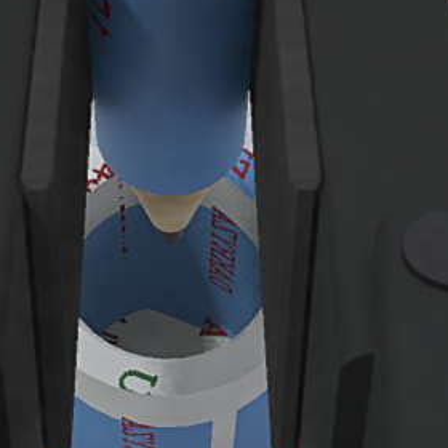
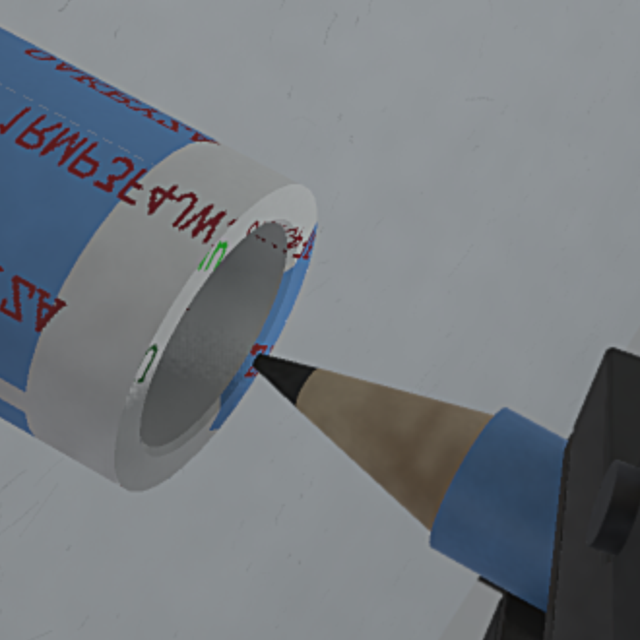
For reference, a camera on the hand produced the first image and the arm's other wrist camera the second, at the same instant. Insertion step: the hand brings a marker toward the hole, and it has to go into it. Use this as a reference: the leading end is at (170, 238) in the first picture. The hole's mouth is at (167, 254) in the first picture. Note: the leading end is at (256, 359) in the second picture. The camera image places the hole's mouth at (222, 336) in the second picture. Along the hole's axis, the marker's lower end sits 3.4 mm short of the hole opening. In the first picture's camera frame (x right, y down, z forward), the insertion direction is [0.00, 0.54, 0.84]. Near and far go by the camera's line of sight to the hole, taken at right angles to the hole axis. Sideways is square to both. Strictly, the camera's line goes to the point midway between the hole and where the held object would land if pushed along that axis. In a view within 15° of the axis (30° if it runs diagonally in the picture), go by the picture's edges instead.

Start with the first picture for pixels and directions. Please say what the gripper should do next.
It's lined up and straight, so push it straight in.
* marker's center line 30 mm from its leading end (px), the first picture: (171, 56)
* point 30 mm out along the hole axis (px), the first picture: (166, 80)
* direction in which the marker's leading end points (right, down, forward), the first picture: [0.00, 0.54, 0.84]
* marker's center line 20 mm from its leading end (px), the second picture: (475, 480)
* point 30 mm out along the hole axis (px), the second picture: (552, 517)
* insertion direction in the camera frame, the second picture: [-0.88, -0.42, 0.19]
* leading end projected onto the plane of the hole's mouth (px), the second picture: (220, 340)
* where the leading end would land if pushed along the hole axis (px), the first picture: (170, 255)
